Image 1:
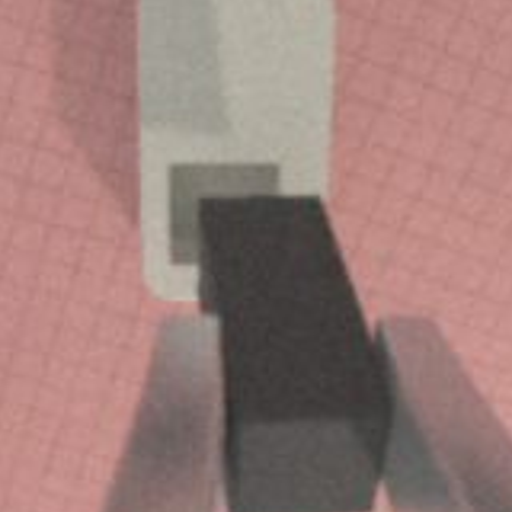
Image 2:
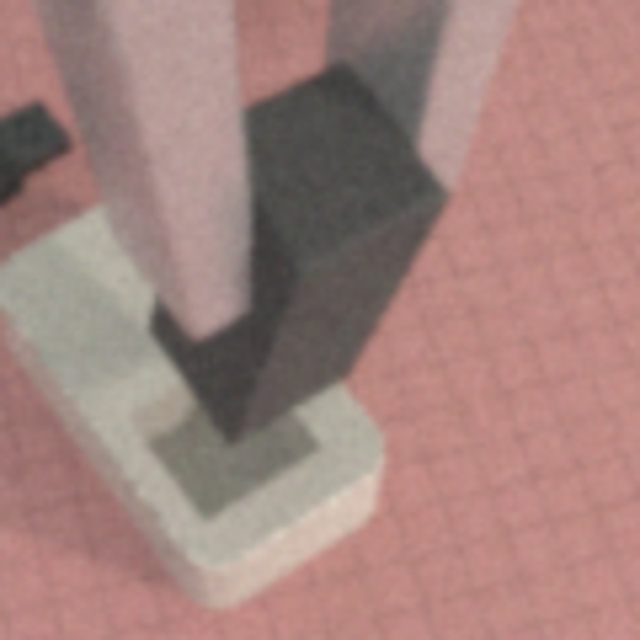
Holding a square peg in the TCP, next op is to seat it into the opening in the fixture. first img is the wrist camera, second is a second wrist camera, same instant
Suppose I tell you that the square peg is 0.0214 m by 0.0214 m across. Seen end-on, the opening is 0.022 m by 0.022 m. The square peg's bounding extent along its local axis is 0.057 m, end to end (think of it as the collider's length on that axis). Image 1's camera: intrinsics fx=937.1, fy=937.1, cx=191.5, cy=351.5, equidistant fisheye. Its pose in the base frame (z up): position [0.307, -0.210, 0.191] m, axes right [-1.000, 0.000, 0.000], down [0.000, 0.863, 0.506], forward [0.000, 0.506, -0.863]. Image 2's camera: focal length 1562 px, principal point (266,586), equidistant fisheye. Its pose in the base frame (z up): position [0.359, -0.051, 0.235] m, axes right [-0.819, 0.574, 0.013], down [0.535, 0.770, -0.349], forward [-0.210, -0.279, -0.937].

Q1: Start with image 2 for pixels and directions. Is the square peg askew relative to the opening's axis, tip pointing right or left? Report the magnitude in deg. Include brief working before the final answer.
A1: Tip at (247,355)
50 mm back along its center line: (315,187)
If it were straight, that would be at (248,152)
The difference has a component of 65.7 px right
At about 8.52 px/mm, that's 65.7 / 8.52 = 7.7 mm
Its rear end leans asin(7.7 / 50) = 9° that way, so its tip points left
Answer: 9° left
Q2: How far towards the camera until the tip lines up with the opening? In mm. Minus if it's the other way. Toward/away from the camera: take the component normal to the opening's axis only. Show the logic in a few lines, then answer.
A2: Image 2: tip at (247,355), opening at (223,431)
Image 1: tip at (256,244), opening at (223,215)
Let g be the gap along the axis, d the offset away from image 2's camera, and s the offset to the right in image 2
s ≈ 3.8 mm
In image 2 it looks 11.0 mm out along the axis: 0.44 g + 0.9 d - 0.02 s = 11.0
In image 1 it looks 5.7 mm out along the axis: 0.38 g - 0.72 d + 0.58 s = 5.7
Solving: g = 16.9 mm, d = 4.1 mm
Answer: 4.1
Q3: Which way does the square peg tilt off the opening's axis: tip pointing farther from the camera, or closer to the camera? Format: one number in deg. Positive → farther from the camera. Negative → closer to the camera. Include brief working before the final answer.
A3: Tip at (247,355)
50 mm back along its center line: (315,187)
If it were straight, that would be at (248,152)
The difference has a component of 31.6 px closer to the camera
At about 6.84 px/mm, that's 31.6 / 6.84 = 4.6 mm
Its rear end leans asin(4.6 / 50) = 5° that way, so its tip points farther from the camera
Answer: 5
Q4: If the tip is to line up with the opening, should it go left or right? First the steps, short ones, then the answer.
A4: Tip at (247,355), opening at (223,431)
Gap along the axis ≈ 16.9 mm
Pushed straight in, it lands at (247,407)
Its miss has a component of 24.4 px right
Scale that way ≈ 6.45 px/mm
Offset = 24.4 / 6.45 = 3.8 mm
Answer: Left
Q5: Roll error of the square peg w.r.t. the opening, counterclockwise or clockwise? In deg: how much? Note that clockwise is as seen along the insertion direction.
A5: 0°
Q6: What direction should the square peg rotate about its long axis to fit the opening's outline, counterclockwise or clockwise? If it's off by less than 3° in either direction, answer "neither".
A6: neither
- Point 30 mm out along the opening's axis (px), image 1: (229,281)
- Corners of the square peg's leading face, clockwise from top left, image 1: (203,199), (313,196), (305,286), (201,289)
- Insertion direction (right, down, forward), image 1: [0.00, -0.51, 0.86]
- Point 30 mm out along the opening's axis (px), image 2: (220,335)
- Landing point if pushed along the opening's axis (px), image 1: (251,209)
